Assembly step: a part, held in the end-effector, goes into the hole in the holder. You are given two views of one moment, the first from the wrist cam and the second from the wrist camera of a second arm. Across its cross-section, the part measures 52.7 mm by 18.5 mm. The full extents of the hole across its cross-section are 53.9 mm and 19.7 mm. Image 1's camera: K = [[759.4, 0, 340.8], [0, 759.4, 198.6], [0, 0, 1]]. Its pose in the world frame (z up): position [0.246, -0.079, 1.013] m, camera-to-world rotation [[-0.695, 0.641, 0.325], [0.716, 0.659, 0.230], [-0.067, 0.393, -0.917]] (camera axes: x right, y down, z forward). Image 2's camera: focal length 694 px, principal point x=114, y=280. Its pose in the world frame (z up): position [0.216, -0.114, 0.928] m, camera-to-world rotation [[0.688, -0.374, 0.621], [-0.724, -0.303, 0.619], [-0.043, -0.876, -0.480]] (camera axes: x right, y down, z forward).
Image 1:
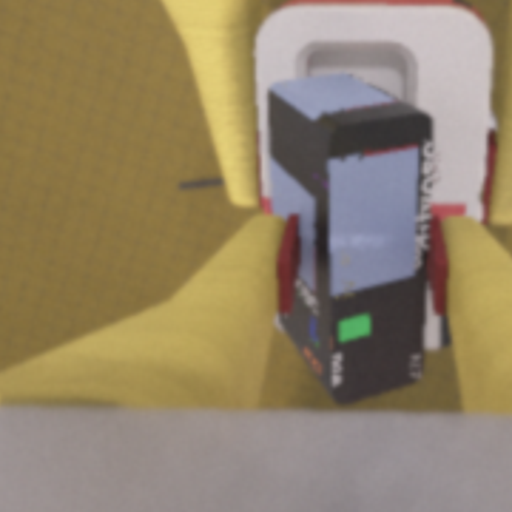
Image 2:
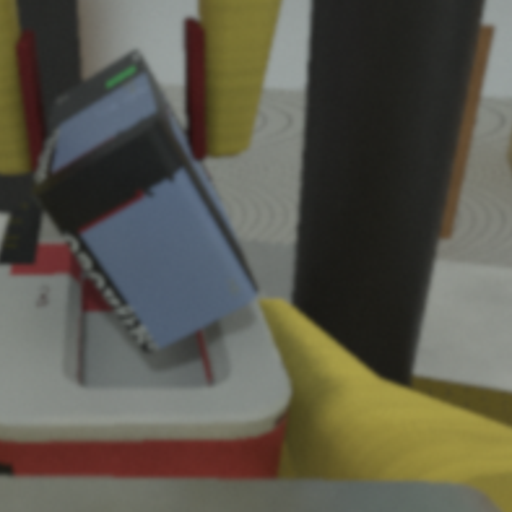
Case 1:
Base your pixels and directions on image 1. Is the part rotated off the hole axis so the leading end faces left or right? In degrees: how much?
left, 30°
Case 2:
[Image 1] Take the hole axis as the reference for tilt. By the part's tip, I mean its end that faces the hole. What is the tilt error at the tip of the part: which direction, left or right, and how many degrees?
Left, 30°
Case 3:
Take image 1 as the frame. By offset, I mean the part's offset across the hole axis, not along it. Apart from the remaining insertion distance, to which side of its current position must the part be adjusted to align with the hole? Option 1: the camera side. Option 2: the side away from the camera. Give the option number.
1
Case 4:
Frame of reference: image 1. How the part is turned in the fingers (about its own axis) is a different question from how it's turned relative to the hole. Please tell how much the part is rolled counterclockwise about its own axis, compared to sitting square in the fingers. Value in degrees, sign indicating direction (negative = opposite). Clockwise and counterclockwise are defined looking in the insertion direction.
0
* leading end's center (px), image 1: x=316, y=206
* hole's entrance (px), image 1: x=356, y=184
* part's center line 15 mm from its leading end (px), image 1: x=349, y=237
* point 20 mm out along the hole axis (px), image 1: x=345, y=226
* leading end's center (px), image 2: x=180, y=246
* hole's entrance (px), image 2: x=137, y=283
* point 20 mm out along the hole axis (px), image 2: x=140, y=171
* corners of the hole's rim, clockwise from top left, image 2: x=82, y=220, x=179, y=219, x=220, y=378, x=76, y=380
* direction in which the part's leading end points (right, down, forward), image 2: [0.52, 0.75, 0.41]
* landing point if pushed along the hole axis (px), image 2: x=179, y=275
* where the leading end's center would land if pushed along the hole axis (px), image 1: x=320, y=195
